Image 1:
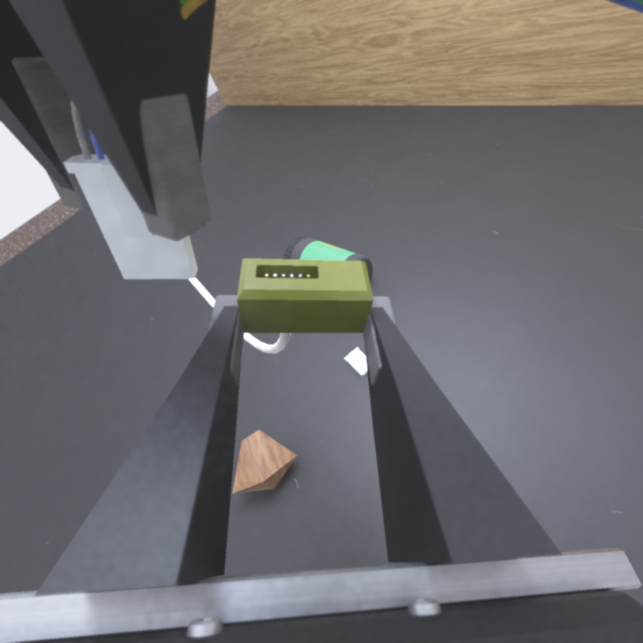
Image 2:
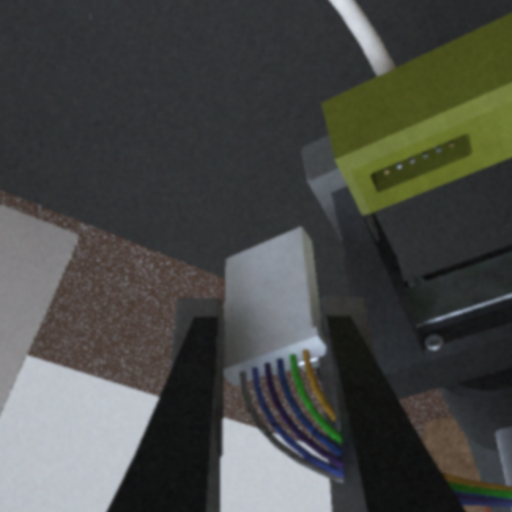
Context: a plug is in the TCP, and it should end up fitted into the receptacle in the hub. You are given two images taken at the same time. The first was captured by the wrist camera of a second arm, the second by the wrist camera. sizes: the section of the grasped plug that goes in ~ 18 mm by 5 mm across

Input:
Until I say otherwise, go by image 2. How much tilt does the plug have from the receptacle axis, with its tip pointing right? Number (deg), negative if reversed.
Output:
+2
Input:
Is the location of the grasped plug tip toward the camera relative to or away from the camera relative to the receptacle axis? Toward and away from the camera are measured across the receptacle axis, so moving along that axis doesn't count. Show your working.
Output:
Image 2: tip at [268, 250], receptacle at [420, 164]
Image 1: tip at [162, 274], receptacle at [287, 271]
Let g be the gap along the axis, d the offset away from image 2's camera, and s the offset to the right in image 2
s ≈ -32.6 mm
In image 2 it looks 3.6 mm out along the axis: 0.72 g + 0.68 d + 0.15 s = 3.6
In image 1 it looks -0.8 mm out along the axis: 0.73 g - 0.67 d - 0.14 s = -0.8
Solving: g = 2.1 mm, d = 10.3 mm
So: away
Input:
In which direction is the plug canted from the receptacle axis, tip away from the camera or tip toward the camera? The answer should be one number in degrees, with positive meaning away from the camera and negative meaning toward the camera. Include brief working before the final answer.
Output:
Tip at [268, 250]
20 mm back along its center line: [271, 323]
If it were straight, that would be at [279, 331]
The difference has a component of 8.5 px toward the camera
At about 2.95 px/mm, that's 8.5 / 2.95 = 2.9 mm
Its rear end leans asin(2.9 / 20) = 8° that way, so its tip points away from the camera
So: +8
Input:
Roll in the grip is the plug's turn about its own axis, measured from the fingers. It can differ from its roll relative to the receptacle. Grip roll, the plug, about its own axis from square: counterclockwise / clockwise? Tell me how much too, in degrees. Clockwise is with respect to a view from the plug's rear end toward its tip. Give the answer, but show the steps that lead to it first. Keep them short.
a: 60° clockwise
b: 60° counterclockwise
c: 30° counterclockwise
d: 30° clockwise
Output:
Across its tip, its midline runs from [231, 265] to [307, 233]
Square in the fingers, that would run from [224, 250] to [311, 250]
So it's rolled about 30° counterclockwise
So: c
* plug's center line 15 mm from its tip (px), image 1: [143, 222]
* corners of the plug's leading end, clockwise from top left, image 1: [130, 269], [198, 268], [194, 279], [123, 279]
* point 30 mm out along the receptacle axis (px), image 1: [286, 171]
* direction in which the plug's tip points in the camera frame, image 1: [-0.06, 0.72, 0.69]
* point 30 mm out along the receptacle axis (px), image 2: [467, 296]
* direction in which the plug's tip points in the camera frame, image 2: [-0.06, -0.79, 0.61]
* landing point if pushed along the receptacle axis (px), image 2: [267, 242]
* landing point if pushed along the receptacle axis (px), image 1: [164, 279]
